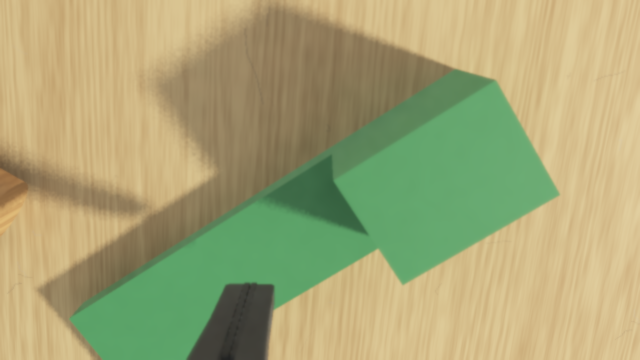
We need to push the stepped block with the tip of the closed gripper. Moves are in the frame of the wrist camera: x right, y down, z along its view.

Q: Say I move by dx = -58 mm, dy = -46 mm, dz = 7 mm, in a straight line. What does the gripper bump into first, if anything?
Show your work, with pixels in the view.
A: Path of the gripper's tip: [251, 290] to [32, 109]
Height above the table: 27 mm to 9 mm
Nothing is in the way.
Answer: Nothing

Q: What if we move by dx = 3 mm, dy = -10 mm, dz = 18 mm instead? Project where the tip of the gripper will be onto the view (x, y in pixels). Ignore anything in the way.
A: [270, 242]

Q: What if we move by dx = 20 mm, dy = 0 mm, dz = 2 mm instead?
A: [331, 289]

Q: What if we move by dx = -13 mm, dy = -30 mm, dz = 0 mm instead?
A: [199, 170]

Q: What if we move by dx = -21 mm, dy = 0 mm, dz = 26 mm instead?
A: [190, 273]
